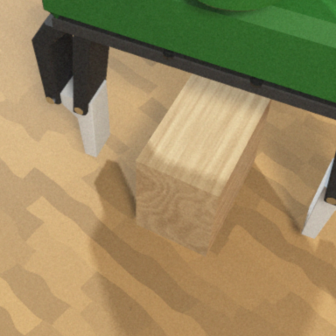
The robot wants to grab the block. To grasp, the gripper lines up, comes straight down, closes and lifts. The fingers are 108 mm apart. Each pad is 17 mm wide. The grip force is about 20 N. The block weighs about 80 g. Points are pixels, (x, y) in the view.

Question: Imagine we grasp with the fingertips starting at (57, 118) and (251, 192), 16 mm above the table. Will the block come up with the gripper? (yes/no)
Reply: yes
